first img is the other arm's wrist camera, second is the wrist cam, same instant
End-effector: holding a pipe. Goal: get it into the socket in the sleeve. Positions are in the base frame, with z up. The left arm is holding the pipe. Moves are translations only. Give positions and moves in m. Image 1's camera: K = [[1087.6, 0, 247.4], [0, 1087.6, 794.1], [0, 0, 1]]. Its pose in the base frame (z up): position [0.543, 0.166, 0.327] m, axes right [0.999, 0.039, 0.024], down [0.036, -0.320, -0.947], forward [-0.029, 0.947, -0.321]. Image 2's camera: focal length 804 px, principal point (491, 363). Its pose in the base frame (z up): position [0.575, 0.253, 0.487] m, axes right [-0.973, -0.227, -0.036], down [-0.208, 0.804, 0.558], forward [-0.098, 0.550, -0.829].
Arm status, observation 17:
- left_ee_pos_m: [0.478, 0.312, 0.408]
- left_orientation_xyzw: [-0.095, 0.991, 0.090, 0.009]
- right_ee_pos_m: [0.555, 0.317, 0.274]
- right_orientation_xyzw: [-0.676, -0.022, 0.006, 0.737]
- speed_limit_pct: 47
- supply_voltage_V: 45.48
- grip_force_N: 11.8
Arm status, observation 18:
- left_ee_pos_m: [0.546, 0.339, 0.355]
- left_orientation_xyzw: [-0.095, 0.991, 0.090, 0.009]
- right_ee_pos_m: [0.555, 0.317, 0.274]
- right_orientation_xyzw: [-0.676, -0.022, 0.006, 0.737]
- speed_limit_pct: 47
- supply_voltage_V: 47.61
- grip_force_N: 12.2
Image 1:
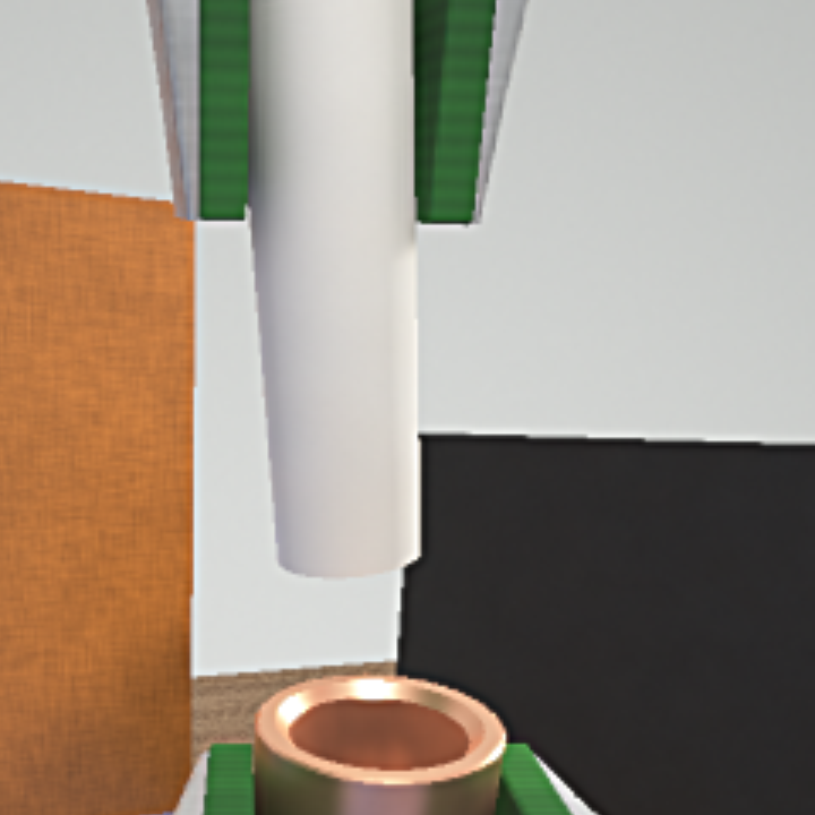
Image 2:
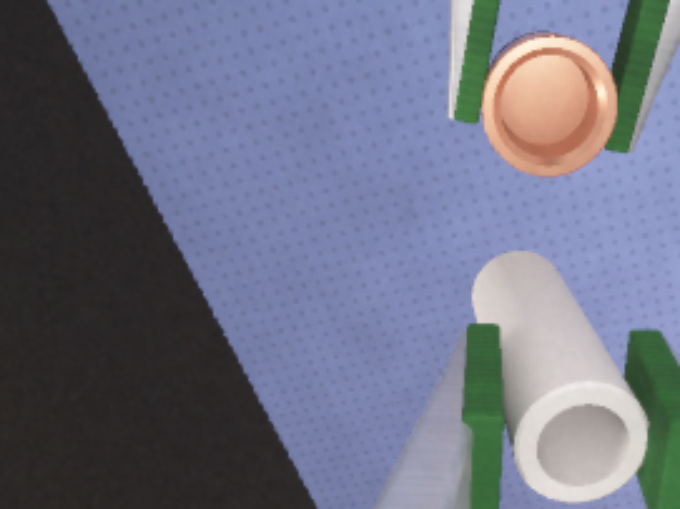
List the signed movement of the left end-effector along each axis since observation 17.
[0.068, 0.027, -0.053]

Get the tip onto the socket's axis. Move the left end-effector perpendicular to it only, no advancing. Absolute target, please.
[0.549, 0.295, 0.347]
